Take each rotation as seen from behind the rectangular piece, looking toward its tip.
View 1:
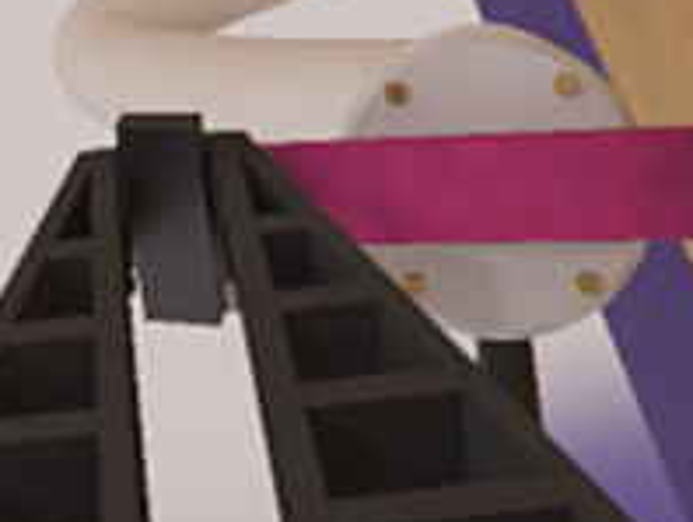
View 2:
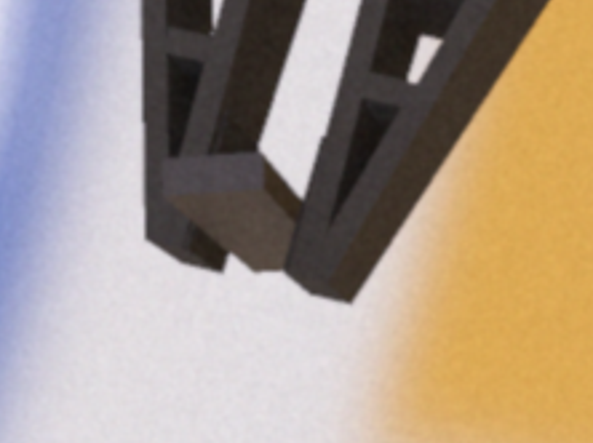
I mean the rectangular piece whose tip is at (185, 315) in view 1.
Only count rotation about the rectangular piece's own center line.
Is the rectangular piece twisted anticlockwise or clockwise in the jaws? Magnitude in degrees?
18 deg clockwise
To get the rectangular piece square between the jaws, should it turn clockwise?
no
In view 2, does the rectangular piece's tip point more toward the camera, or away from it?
toward
